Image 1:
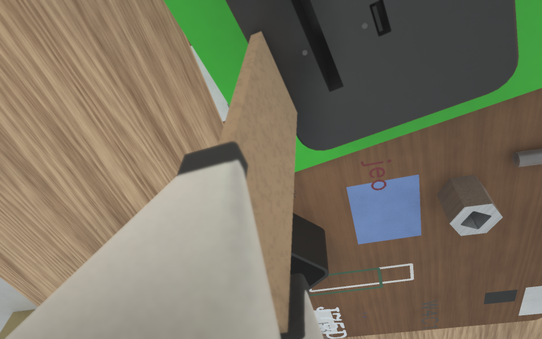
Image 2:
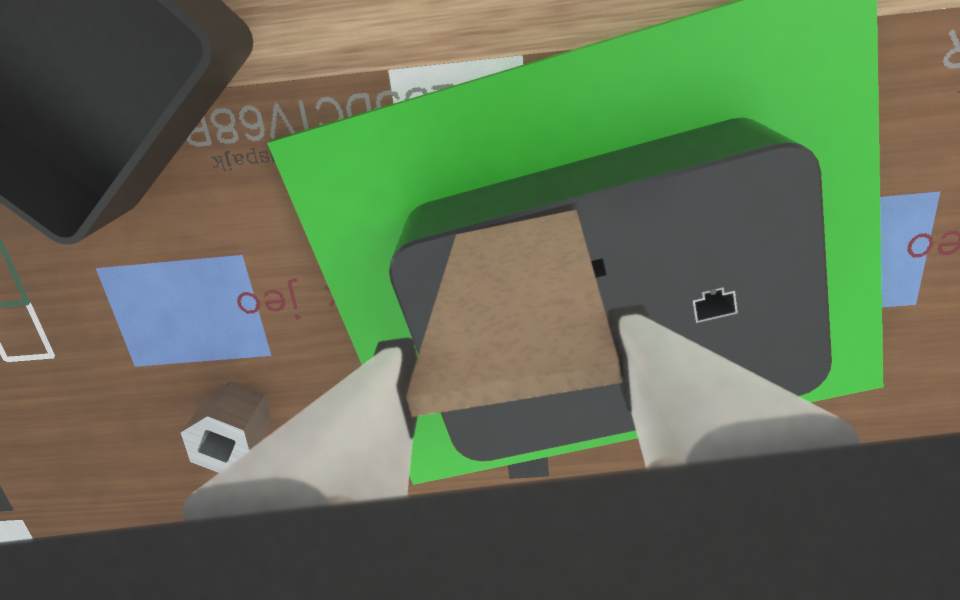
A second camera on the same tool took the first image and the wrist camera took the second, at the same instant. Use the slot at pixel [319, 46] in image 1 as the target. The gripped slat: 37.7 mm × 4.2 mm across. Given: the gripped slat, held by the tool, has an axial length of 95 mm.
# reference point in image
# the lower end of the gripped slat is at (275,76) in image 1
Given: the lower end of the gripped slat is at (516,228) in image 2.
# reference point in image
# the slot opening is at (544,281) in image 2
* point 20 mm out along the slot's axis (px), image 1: (322,68)
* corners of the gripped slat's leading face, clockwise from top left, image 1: (251,35), (261,31), (297,112), (288,115)
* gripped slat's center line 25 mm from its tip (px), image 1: (270,110)
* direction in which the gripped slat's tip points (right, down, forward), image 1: [0.08, -0.67, 0.74]
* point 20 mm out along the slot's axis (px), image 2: (548,309)
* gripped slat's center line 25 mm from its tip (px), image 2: (516,255)
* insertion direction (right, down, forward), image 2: [0.03, -0.44, 0.90]
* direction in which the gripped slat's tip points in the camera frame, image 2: [0.06, -0.40, 0.91]
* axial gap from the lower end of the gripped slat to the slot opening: 0.7 mm
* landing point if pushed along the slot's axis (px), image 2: (516,227)
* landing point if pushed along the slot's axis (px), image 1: (275,75)
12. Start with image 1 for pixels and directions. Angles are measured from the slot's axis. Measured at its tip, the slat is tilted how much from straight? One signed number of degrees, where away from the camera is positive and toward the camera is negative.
-2°
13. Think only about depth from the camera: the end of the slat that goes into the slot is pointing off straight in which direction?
Toward the camera
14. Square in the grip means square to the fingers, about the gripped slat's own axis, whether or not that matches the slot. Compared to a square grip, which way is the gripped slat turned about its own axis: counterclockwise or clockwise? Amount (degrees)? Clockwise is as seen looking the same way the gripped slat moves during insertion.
3° counterclockwise
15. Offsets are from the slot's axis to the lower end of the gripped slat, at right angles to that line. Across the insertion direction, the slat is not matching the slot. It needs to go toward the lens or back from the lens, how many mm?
Toward the lens, 11.0 mm.
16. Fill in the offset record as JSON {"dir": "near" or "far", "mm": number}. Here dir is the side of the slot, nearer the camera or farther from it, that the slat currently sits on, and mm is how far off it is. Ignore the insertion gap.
{"dir": "far", "mm": 11.0}
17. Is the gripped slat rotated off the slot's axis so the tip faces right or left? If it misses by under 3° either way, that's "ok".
ok
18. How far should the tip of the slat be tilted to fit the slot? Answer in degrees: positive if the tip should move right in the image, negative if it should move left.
-2°
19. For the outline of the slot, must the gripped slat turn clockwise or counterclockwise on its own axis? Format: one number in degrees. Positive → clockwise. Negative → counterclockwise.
-3
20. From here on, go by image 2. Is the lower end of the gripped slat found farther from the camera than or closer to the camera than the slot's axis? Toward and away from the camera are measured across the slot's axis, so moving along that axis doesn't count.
closer
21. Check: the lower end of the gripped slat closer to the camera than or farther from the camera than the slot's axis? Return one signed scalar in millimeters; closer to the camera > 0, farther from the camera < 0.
19.4
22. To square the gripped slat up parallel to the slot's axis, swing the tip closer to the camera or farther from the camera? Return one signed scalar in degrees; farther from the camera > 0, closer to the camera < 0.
-3
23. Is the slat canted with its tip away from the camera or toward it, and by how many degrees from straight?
Tip away from the camera, 3°
